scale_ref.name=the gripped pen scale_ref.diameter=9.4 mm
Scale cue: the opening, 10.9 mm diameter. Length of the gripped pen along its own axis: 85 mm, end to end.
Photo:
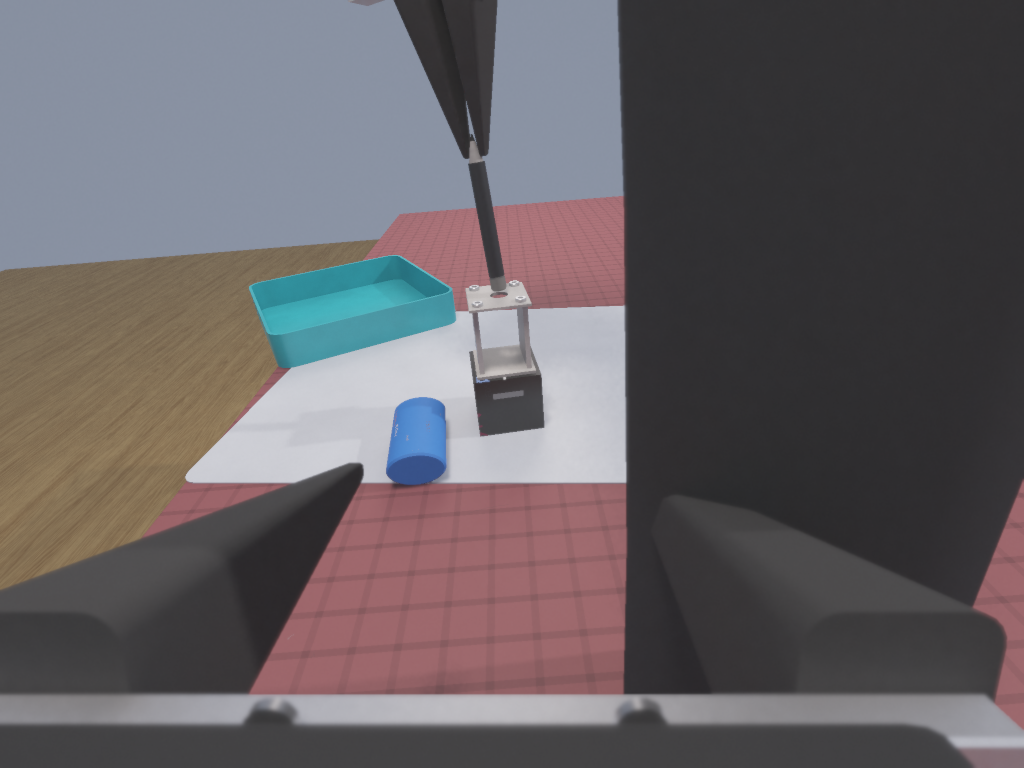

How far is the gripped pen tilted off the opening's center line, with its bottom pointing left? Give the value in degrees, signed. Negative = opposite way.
-4.8

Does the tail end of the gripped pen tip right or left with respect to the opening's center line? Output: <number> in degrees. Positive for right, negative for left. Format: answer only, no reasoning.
-4.8

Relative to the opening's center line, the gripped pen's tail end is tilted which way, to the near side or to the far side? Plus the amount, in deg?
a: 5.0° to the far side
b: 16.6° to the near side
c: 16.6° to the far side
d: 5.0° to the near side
a

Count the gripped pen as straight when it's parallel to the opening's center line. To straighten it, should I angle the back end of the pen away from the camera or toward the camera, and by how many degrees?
Toward the camera, 5.0 degrees
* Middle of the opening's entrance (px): (498, 294)
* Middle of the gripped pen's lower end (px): (499, 289)
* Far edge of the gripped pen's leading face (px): (499, 288)
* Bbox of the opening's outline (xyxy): [489, 291, 508, 298]
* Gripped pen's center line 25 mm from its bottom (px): (491, 247)
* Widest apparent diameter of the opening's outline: 18 px
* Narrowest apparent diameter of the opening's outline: 6 px
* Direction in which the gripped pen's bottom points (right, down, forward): [0.16, 0.90, 0.40]
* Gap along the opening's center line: 3 mm
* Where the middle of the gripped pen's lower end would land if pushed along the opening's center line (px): (499, 294)
